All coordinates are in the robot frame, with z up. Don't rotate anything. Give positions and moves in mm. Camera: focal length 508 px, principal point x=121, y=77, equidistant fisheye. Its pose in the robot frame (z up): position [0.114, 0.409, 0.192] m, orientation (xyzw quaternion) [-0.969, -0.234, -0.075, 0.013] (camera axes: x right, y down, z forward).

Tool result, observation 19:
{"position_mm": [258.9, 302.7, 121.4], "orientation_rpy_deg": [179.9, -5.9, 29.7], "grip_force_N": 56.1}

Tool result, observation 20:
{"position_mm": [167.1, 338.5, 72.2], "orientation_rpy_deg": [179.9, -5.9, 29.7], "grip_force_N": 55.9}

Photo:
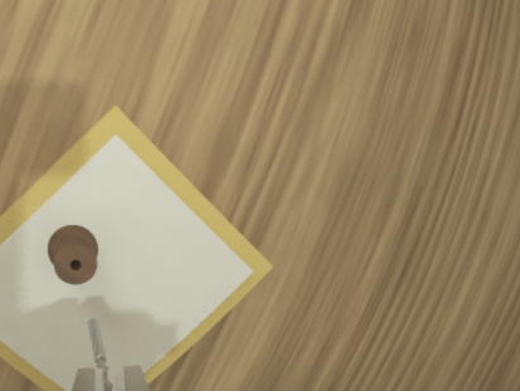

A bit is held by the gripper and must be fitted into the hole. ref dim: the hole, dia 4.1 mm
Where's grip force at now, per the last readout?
55.9 N
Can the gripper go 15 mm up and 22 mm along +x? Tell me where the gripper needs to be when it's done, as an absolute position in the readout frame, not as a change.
[189.1, 338.5, 87.2]
